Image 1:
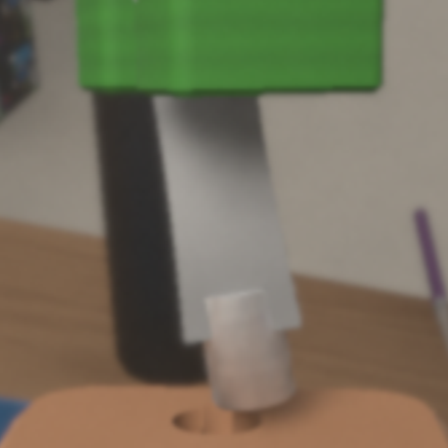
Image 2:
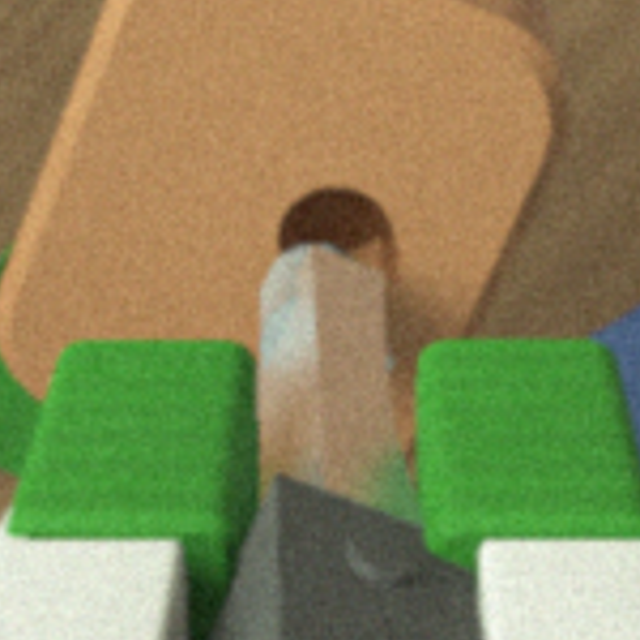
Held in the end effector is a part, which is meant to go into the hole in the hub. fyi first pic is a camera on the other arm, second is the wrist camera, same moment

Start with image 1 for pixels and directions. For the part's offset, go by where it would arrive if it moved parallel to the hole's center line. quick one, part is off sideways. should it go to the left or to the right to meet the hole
to the left
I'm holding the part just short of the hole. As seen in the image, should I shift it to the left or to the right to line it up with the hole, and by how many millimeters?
To the left, 2.7 mm
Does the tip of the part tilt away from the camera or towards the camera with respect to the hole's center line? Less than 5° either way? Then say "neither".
neither
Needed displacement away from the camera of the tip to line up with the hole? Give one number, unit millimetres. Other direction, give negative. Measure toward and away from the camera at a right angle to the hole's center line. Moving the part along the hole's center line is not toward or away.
0.1
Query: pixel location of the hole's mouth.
[216, 420]
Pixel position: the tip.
[254, 398]
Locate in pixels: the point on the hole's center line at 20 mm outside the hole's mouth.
[218, 149]
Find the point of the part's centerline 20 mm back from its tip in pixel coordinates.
[212, 127]
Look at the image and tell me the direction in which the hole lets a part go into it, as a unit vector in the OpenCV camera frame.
[-0.01, 0.98, 0.19]
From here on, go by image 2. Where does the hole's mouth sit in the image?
[335, 240]
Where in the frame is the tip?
[315, 294]
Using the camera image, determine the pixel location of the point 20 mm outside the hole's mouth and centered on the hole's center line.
[321, 426]
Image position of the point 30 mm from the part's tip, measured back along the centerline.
[328, 533]
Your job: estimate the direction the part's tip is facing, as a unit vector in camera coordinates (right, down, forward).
[-0.05, -0.18, 0.98]
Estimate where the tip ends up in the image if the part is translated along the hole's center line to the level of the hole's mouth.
[316, 279]
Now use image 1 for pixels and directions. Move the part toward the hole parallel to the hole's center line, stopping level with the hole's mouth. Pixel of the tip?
[254, 421]
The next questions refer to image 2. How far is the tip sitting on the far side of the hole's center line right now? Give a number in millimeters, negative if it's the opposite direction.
2.6
